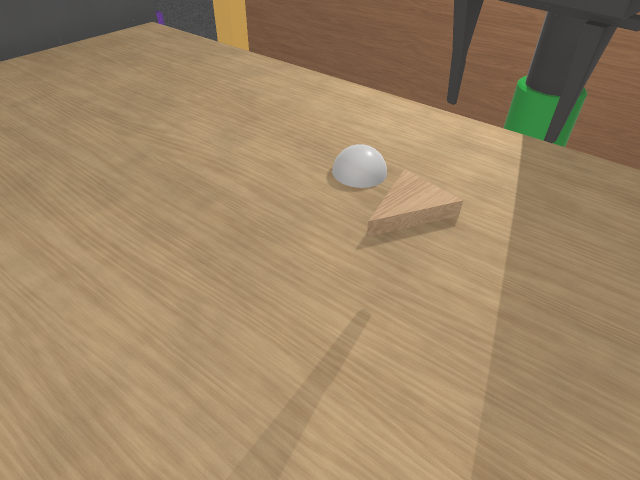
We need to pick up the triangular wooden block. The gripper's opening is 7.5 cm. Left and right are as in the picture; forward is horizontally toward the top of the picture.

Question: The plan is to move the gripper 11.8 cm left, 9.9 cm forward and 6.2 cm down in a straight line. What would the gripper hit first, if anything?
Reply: Nothing
